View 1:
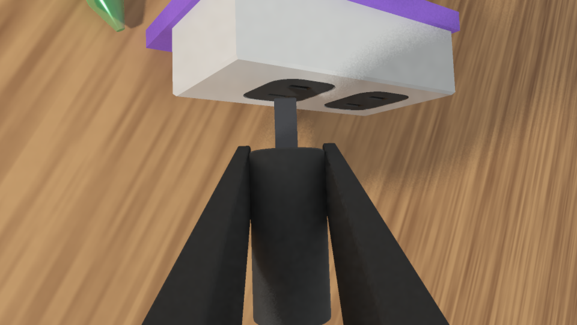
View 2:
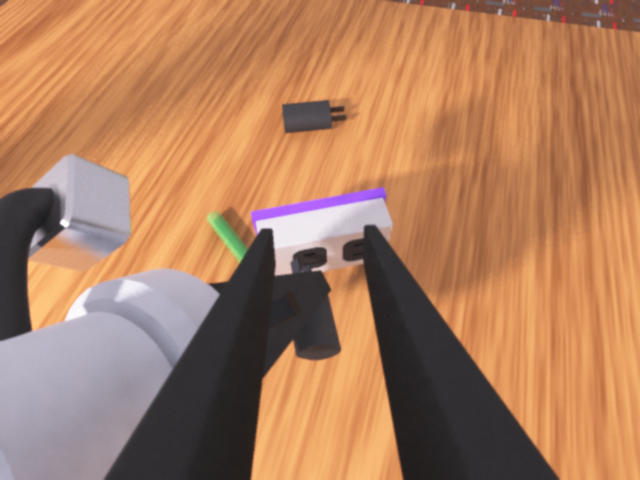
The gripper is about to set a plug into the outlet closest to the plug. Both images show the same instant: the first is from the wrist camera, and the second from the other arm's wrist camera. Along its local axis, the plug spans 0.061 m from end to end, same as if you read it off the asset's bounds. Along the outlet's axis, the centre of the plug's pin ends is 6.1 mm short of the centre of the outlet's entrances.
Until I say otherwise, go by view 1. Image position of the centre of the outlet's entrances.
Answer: [288, 91]
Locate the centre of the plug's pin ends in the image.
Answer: [285, 102]
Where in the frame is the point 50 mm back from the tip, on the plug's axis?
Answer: [290, 273]
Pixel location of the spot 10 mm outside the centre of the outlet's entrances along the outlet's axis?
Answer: [289, 122]
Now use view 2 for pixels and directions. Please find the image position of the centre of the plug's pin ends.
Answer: [300, 262]
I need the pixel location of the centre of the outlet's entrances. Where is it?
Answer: [310, 259]
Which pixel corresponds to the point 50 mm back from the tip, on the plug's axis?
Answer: [315, 334]
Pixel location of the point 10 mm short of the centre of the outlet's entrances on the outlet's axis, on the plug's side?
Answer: [313, 272]
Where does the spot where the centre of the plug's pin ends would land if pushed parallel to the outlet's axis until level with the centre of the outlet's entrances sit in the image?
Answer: [298, 255]
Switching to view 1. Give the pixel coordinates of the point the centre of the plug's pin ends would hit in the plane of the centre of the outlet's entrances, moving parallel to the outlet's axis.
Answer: [284, 82]
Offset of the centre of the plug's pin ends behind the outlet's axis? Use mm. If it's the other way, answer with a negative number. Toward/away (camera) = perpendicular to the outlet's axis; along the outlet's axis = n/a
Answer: -11.5
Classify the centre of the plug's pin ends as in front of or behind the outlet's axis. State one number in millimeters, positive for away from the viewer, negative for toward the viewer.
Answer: -11.5
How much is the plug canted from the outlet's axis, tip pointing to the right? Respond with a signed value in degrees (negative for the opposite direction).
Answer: 0.0
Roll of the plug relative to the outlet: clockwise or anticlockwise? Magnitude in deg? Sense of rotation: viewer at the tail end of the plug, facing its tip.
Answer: Anticlockwise, 34.0°
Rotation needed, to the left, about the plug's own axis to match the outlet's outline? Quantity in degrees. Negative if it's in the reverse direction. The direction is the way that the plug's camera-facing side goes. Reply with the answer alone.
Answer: -34.0
